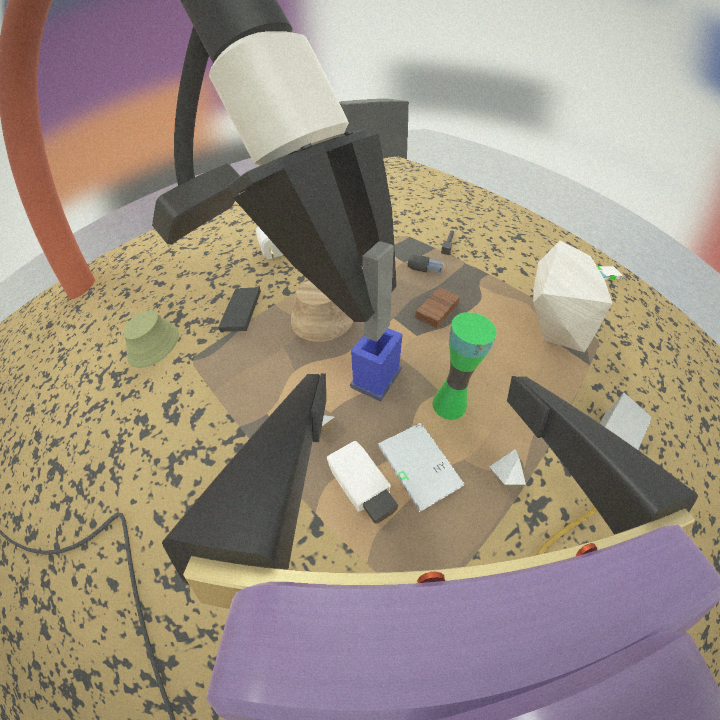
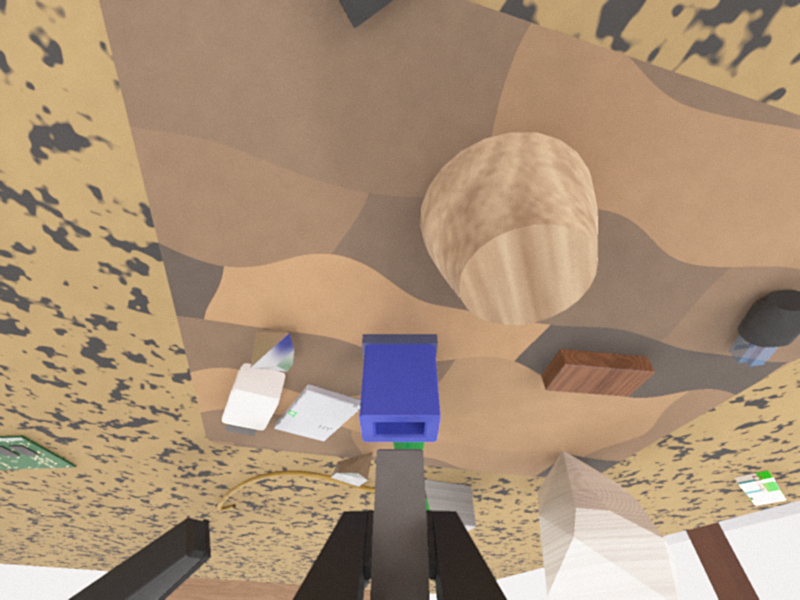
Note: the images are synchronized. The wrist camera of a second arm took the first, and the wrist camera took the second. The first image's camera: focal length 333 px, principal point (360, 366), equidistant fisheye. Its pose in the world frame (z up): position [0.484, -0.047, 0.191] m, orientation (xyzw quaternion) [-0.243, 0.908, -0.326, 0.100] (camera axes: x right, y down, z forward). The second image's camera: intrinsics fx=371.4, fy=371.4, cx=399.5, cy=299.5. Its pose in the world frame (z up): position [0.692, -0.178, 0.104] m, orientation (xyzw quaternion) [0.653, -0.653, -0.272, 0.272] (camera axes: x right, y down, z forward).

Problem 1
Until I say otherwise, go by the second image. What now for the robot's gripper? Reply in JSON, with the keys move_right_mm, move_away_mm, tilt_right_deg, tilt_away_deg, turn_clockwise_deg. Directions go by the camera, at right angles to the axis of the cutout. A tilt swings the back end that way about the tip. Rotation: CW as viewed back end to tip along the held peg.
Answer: {"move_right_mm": 0.0, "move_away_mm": 0.2, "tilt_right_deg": 0, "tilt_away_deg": 0, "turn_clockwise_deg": 0}
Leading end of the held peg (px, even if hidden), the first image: (377, 331)
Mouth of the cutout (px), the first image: (377, 342)
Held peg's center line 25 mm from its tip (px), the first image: (377, 300)
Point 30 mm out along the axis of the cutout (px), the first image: (378, 306)
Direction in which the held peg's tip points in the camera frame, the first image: [0.02, 0.64, 0.77]
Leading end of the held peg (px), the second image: (399, 452)
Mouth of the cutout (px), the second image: (399, 429)
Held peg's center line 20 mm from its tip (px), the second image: (399, 512)
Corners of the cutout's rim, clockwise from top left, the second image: (374, 423), (425, 423), (424, 436), (375, 436)
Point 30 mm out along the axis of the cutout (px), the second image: (399, 515)
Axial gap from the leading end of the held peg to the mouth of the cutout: 8.9 mm
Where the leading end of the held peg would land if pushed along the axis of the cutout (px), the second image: (399, 429)
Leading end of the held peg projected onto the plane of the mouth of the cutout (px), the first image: (377, 341)
